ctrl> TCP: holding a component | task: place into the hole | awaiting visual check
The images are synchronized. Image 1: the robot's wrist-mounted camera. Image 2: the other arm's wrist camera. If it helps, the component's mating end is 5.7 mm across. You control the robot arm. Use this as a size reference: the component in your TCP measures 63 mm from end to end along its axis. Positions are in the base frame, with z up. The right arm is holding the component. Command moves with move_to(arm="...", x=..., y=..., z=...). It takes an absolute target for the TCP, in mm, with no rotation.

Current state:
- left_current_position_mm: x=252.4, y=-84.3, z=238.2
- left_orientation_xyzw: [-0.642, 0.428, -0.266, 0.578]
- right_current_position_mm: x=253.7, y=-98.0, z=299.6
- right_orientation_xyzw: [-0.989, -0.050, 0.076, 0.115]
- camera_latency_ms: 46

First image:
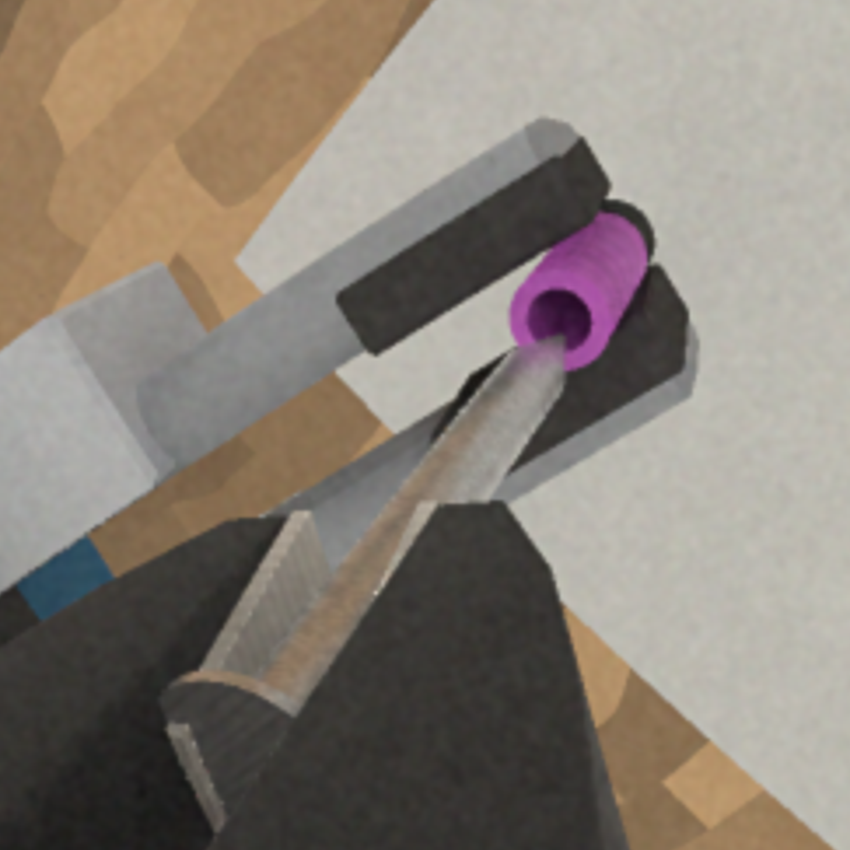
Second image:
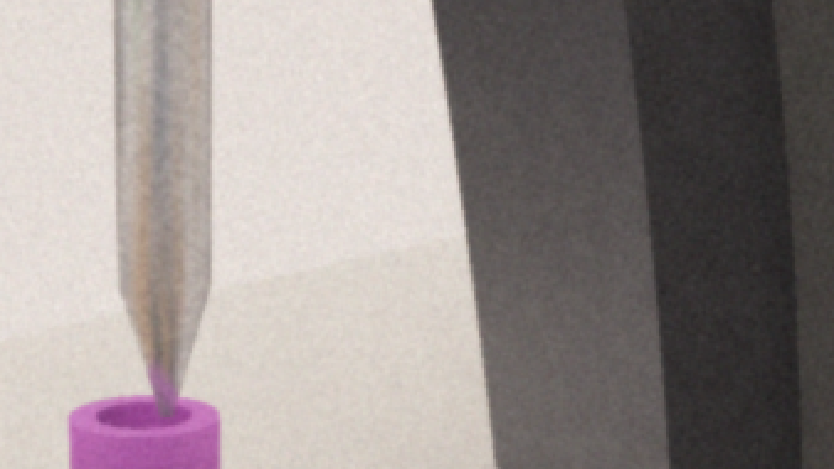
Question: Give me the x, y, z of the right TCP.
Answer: x=253.7, y=-98.0, z=299.6
